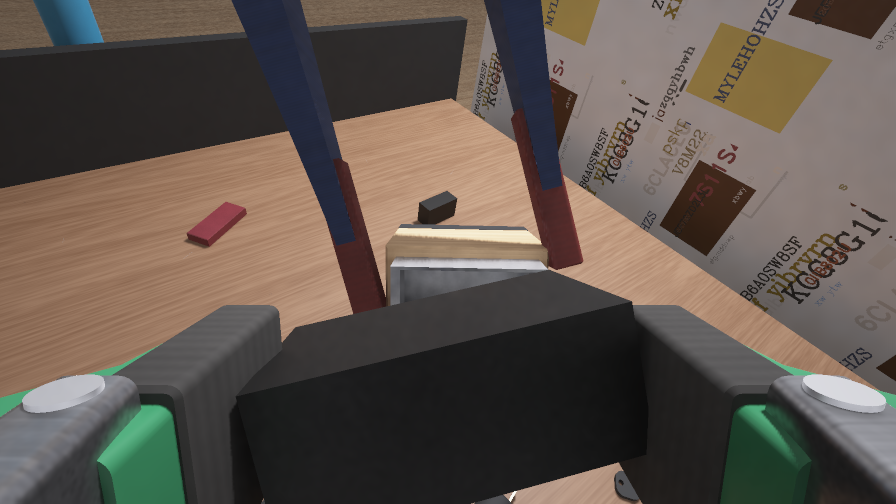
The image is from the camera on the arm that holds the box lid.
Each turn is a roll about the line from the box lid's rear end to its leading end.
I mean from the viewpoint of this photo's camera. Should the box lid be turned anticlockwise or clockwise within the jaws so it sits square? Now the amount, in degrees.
12° clockwise
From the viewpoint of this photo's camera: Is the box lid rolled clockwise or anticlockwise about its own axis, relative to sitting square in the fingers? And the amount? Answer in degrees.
12° anticlockwise
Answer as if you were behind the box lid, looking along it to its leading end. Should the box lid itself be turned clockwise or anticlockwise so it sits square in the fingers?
clockwise
